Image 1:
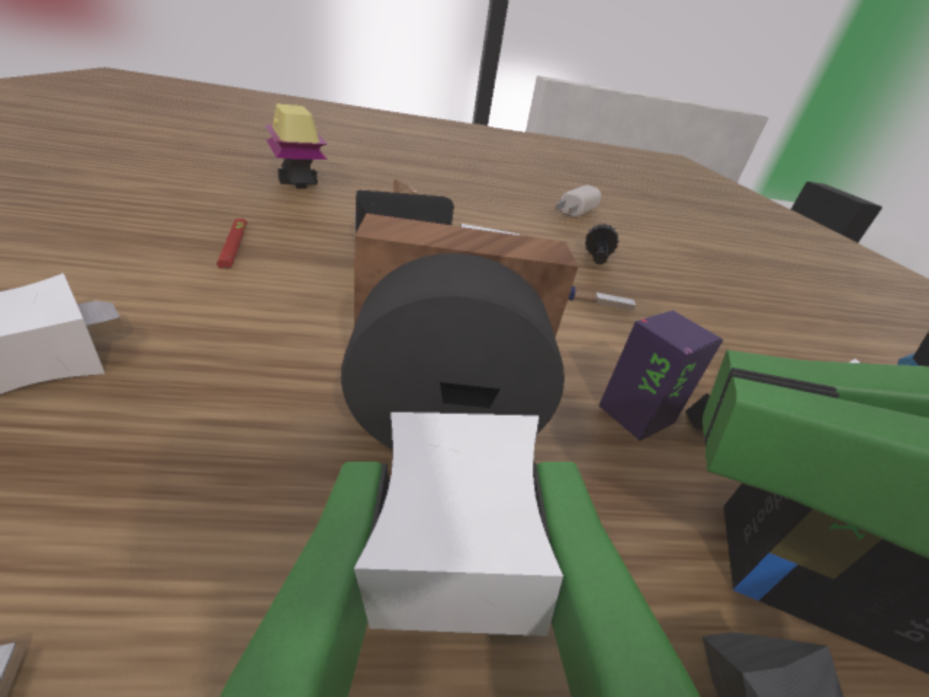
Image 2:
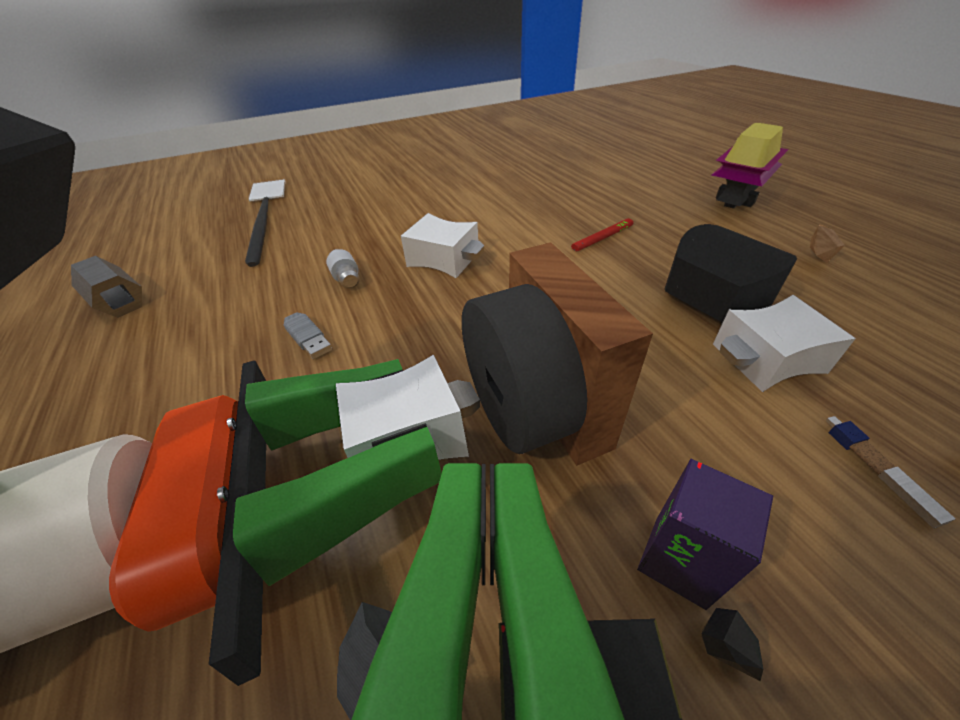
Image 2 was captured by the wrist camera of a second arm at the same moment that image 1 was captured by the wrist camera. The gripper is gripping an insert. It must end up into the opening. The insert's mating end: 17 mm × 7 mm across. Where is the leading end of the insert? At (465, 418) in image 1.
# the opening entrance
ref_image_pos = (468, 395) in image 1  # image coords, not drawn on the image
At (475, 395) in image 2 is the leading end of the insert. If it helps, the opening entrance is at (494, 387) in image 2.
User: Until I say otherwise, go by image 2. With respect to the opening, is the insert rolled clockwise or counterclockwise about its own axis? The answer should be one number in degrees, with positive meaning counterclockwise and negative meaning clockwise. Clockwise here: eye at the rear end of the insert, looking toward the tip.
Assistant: 8
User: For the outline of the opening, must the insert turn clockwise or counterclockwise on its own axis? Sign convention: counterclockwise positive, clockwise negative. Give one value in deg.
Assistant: -8
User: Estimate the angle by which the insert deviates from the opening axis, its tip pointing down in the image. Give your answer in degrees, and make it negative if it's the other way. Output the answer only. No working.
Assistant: 1
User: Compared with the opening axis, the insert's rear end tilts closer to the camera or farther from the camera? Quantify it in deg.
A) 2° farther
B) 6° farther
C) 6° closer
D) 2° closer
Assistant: A
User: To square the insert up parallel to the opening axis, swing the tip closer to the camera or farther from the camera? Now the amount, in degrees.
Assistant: Farther, 2°
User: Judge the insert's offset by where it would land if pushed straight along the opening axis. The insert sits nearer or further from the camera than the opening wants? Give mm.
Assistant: Further, 2 mm.
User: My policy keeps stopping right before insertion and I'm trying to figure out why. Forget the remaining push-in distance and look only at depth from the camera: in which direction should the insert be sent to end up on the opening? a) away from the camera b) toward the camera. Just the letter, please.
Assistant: b
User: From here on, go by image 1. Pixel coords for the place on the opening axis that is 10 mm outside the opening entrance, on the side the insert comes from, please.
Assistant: (468, 419)
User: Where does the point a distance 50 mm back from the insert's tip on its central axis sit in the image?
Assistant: (458, 596)
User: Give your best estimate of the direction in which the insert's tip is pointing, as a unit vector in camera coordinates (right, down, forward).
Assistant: [0.04, -0.58, 0.81]
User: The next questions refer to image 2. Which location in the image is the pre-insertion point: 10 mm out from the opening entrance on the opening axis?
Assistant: (471, 395)
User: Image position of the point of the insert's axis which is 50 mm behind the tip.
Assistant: (353, 435)
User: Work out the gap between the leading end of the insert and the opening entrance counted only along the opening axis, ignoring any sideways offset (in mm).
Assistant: 8 mm
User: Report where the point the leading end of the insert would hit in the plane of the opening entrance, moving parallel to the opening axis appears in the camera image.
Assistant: (493, 388)
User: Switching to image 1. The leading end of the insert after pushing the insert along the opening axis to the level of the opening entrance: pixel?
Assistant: (465, 399)
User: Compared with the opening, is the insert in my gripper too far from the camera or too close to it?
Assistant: It's too far from the camera.
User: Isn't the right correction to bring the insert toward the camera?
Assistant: Yes
